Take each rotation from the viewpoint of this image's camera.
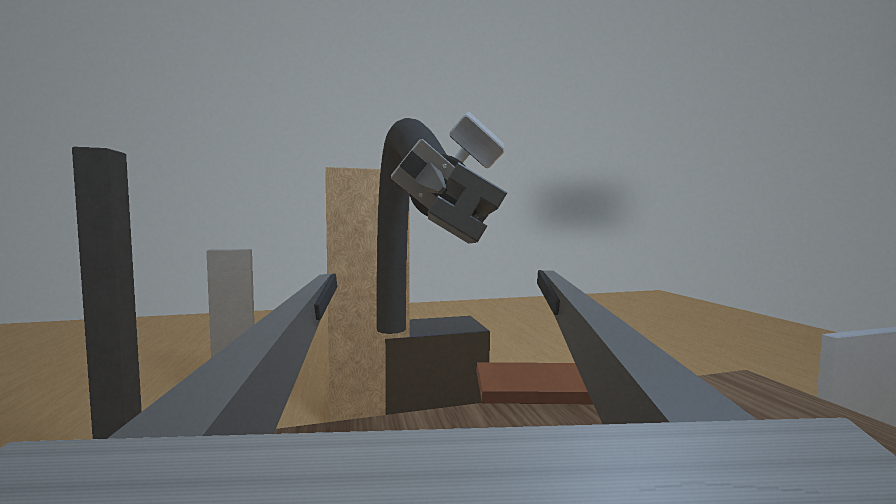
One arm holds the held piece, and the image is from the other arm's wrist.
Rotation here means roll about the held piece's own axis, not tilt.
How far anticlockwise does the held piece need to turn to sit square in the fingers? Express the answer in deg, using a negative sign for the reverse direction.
-6.8
